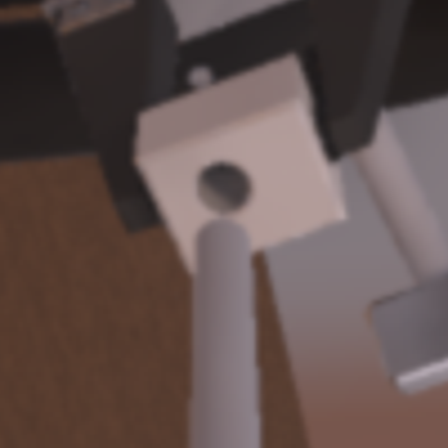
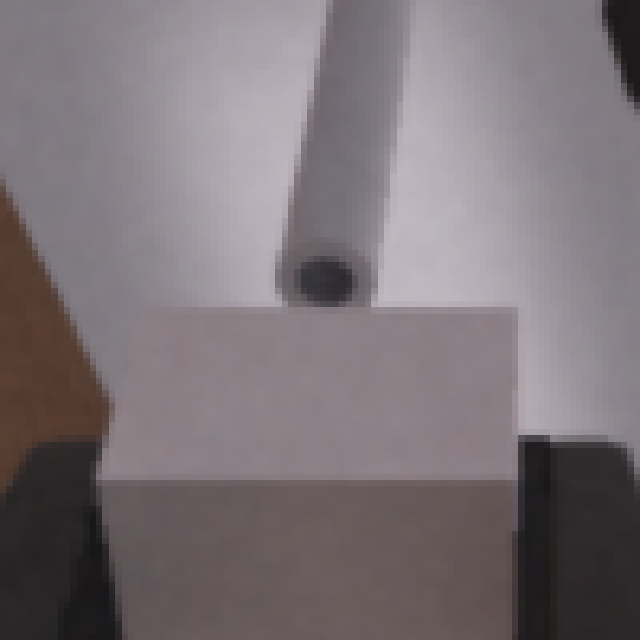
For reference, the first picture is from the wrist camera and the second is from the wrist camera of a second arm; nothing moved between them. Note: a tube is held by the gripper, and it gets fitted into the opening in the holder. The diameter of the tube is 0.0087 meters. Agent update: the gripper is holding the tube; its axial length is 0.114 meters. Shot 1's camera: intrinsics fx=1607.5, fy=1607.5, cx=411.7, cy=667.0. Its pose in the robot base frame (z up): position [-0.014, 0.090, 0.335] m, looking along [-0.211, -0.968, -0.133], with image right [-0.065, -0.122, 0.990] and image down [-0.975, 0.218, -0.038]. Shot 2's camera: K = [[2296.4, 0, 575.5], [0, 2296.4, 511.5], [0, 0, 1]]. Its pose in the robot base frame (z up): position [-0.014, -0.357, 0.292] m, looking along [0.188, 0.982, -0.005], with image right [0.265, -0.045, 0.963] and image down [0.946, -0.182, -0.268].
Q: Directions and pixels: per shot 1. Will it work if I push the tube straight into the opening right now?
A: Yes. It's lined up and straight, so push it straight in.
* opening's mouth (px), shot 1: (223, 190)
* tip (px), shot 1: (222, 244)
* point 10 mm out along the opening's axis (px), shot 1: (223, 215)
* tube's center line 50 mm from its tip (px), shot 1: (224, 407)
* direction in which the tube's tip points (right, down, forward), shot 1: [-0.10, -0.63, 0.77]
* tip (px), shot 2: (325, 282)
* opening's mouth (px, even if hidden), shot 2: (304, 431)
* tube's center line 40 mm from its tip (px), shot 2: (363, 56)
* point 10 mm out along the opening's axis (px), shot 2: (315, 356)
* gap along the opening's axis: 2.1 cm
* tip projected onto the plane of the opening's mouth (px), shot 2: (303, 430)
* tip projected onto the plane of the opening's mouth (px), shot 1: (222, 190)
